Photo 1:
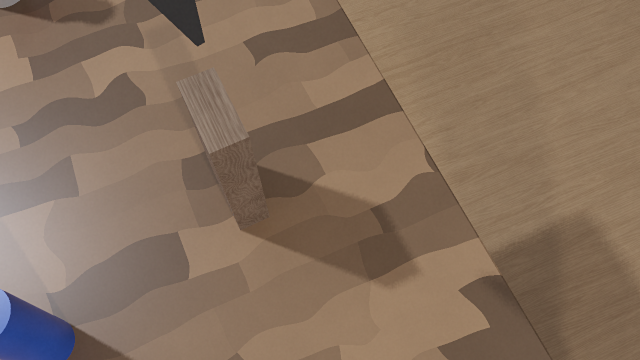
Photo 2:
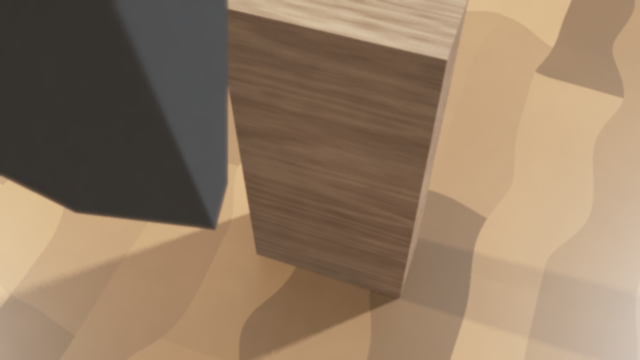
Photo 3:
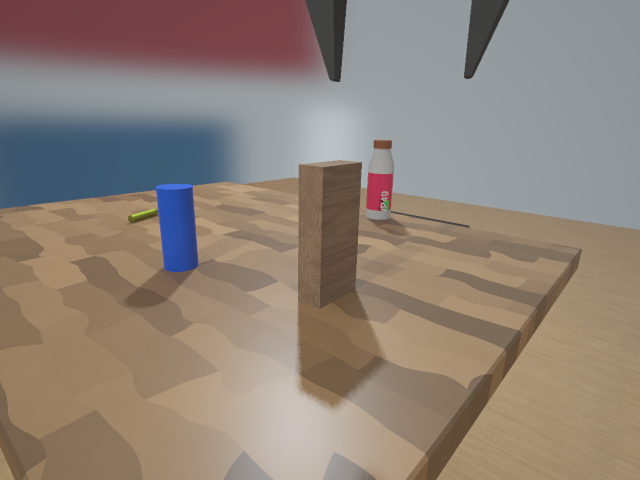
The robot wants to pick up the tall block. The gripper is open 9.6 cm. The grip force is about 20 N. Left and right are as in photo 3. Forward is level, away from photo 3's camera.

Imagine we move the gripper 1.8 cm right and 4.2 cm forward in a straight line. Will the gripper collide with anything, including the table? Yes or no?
No
